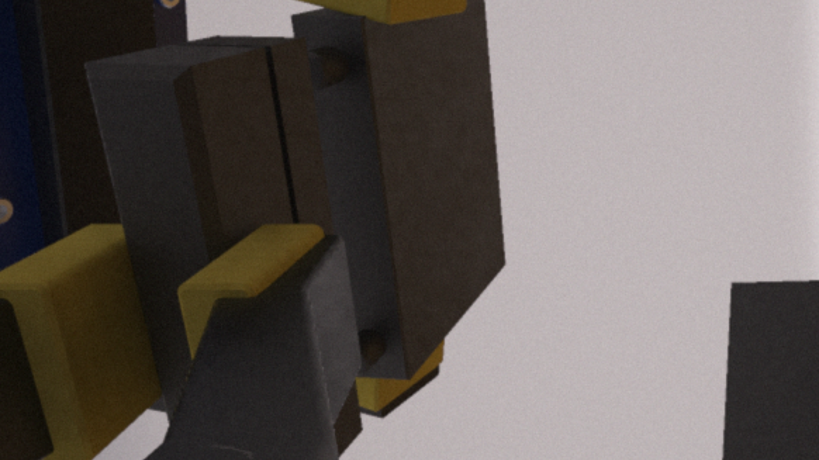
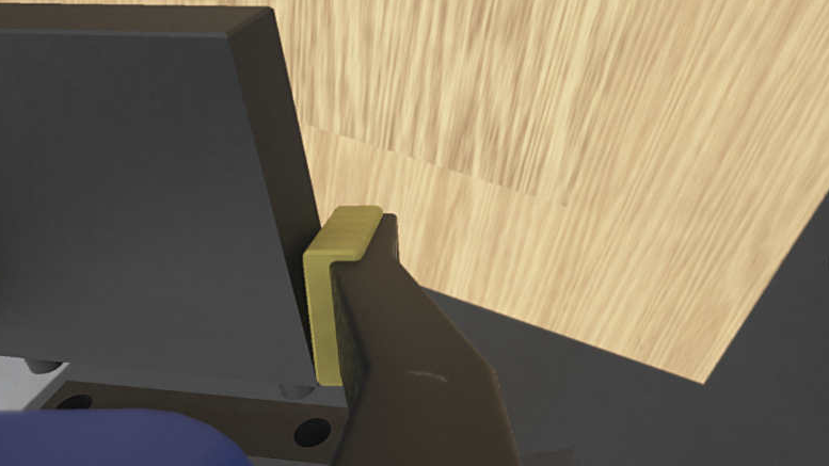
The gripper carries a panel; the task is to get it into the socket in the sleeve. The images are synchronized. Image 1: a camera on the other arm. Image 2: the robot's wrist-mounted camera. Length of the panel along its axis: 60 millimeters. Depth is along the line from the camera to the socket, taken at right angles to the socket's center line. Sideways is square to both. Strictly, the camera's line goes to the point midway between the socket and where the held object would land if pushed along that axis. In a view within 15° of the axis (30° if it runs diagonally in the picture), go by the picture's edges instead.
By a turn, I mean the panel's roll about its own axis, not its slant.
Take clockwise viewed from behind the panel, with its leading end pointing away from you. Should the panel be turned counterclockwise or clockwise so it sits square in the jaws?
counterclockwise

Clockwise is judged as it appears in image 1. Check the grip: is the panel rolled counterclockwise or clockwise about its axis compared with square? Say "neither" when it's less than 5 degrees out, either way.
counterclockwise

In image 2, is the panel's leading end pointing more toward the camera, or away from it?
away

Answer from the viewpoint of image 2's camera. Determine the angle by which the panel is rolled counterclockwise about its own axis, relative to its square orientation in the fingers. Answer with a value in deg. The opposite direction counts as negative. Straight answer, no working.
-10

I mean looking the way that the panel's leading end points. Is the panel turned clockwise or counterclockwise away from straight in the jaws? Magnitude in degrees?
10 degrees clockwise
